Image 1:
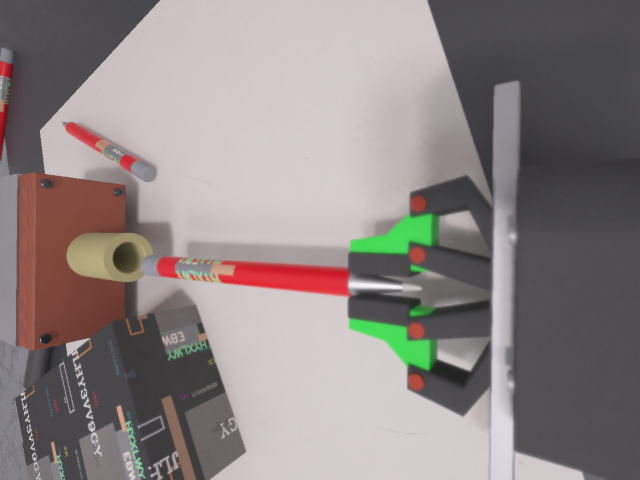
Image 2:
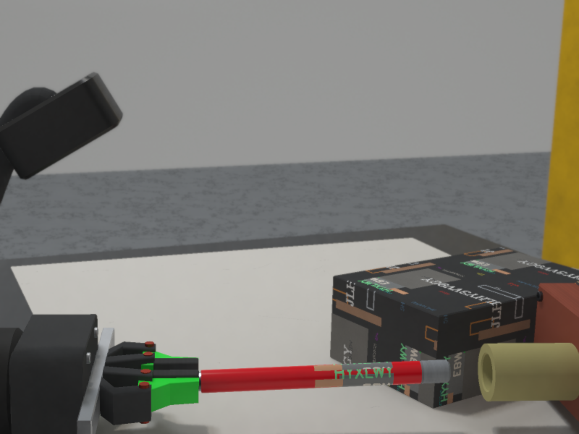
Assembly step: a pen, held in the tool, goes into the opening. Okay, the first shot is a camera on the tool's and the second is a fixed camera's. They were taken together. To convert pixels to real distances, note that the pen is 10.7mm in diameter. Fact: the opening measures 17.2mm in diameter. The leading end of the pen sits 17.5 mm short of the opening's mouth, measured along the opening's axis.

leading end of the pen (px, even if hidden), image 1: [149, 265]
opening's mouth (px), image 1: [129, 257]
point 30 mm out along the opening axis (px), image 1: [163, 260]
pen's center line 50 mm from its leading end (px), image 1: [217, 270]
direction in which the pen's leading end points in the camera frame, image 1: [-0.87, -0.01, 0.49]
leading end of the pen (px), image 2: [448, 370]
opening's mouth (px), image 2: [486, 372]
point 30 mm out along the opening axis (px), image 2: [424, 372]
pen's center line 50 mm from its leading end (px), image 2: [344, 375]
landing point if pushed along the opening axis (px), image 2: [484, 370]
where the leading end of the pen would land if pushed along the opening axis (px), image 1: [130, 263]
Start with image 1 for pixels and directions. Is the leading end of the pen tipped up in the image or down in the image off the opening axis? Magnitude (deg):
0 degrees
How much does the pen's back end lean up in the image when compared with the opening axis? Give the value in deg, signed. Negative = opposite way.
0
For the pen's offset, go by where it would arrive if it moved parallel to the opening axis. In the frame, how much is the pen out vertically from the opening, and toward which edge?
3 mm, toward the bottom edge
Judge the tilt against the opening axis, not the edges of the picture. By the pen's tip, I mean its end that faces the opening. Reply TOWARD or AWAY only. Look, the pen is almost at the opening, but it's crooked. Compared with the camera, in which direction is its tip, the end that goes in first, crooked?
TOWARD
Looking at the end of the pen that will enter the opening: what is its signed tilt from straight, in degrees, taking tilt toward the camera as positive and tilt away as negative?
2°
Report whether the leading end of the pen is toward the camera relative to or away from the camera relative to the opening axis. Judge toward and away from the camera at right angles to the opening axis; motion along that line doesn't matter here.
away
